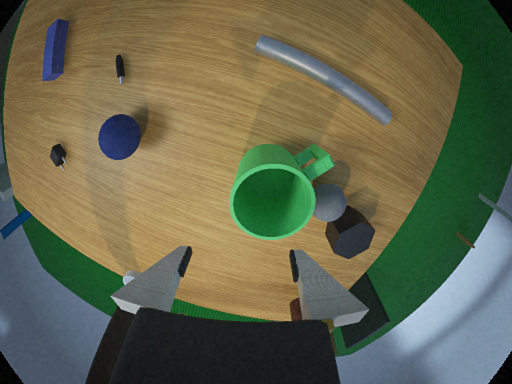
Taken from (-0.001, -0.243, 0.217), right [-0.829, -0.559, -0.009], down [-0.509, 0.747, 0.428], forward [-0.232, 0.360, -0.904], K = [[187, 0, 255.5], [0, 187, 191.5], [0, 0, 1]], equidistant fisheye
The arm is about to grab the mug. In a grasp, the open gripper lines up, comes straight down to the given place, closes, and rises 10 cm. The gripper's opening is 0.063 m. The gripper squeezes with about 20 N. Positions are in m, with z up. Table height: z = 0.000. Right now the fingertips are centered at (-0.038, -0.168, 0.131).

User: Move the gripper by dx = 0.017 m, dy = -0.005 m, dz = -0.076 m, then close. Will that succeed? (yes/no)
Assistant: yes

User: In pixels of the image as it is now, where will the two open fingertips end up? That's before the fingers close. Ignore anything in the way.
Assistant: (202, 184) and (267, 185)

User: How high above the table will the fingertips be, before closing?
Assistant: 0.055 m
